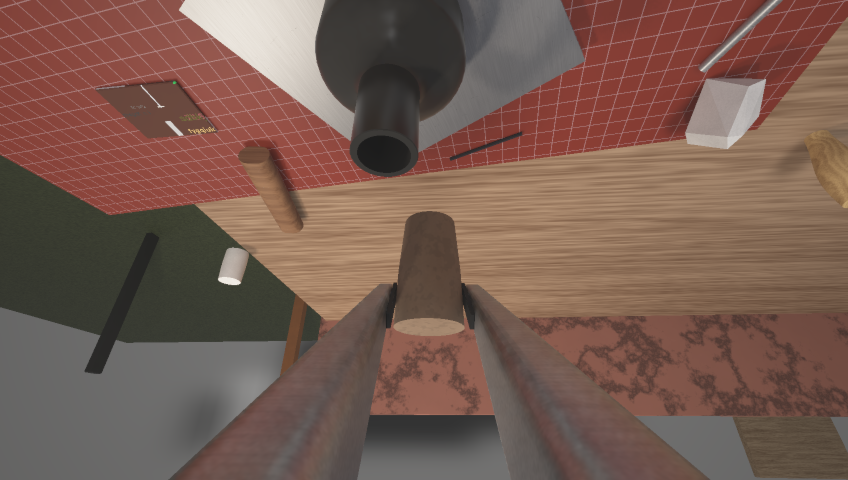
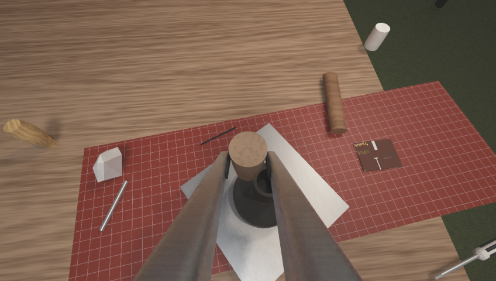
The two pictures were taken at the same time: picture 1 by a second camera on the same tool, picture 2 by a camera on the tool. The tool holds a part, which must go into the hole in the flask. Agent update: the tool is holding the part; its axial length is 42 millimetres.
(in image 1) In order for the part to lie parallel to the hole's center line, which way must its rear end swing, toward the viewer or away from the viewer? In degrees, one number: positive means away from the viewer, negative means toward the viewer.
-0.9
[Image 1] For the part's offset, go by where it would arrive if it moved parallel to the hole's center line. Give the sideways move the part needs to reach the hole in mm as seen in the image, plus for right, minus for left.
-20 mm
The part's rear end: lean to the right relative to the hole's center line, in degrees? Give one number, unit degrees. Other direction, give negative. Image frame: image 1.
-0.4
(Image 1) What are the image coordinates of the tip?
[429, 224]
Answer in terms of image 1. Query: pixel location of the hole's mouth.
[384, 155]
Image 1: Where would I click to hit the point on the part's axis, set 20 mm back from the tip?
[429, 270]
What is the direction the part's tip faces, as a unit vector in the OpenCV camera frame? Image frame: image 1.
[0.02, -0.88, 0.47]
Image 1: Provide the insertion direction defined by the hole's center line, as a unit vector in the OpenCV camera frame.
[0.01, -0.87, 0.49]
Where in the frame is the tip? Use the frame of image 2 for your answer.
[247, 168]
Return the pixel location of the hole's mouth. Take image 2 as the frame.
[269, 180]
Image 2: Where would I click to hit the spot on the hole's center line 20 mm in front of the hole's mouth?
[271, 175]
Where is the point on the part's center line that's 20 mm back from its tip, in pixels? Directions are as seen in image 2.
[247, 160]
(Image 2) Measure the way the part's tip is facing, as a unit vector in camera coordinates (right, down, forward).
[-0.01, 0.43, 0.90]
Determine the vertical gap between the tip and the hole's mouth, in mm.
35
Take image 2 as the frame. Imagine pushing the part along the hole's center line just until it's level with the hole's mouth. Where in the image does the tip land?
[247, 179]
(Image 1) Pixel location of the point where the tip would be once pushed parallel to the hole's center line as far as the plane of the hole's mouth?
[429, 157]
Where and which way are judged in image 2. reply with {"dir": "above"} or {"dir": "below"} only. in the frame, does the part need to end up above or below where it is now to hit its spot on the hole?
{"dir": "below"}
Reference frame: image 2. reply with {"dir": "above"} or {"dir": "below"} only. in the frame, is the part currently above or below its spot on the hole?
{"dir": "above"}
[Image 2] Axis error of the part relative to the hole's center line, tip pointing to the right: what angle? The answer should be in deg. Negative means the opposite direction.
-0.4
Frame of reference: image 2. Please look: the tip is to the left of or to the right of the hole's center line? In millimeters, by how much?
20 mm left
